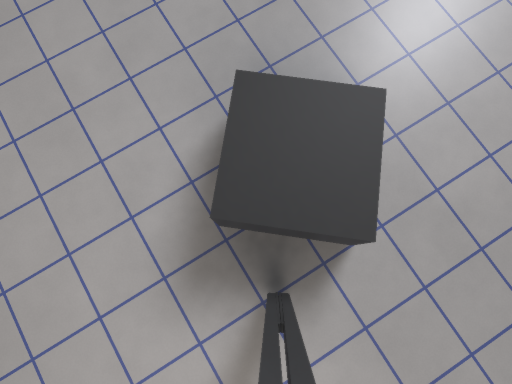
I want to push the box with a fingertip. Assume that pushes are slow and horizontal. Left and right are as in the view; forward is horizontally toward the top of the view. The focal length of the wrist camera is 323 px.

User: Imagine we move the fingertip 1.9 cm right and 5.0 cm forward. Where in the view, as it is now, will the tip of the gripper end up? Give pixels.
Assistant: [311, 201]

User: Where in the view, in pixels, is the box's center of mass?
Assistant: [297, 162]

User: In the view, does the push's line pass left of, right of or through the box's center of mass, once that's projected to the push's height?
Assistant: Right of it

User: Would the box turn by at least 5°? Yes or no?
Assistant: Yes

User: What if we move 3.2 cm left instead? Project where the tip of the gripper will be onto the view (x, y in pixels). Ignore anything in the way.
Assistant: [217, 295]

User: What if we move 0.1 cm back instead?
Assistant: [278, 299]

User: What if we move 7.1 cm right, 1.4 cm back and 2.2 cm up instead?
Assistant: [440, 334]
